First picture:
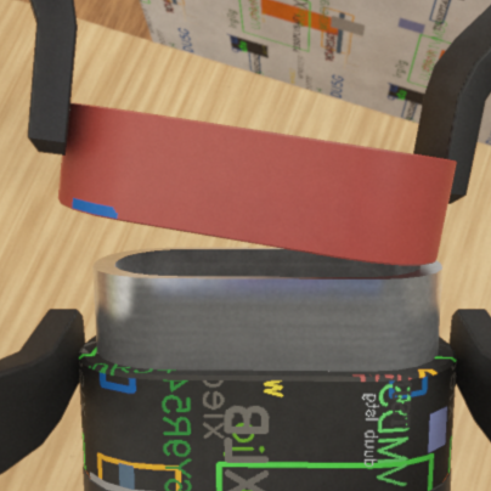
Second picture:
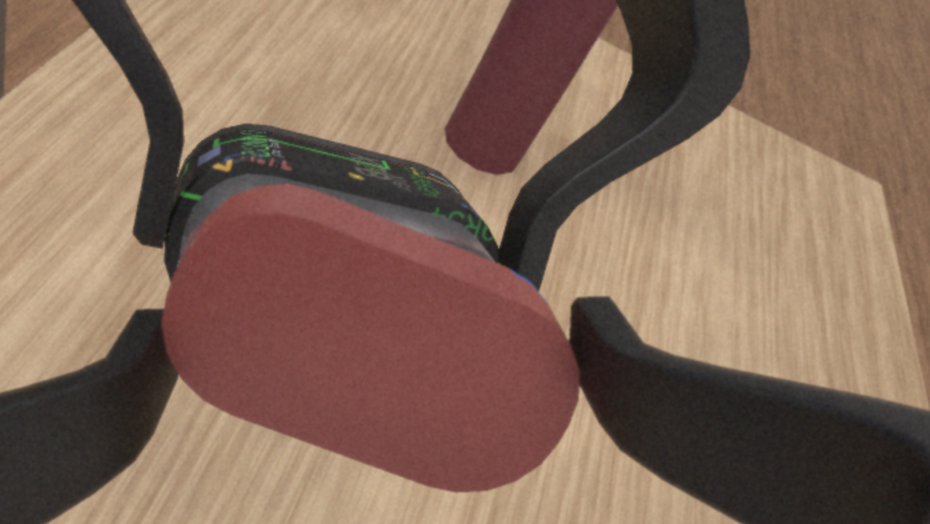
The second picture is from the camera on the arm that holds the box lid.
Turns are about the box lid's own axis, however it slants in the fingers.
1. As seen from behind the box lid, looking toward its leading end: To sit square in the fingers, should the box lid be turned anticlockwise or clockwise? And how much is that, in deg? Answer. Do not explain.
anticlockwise, 25°
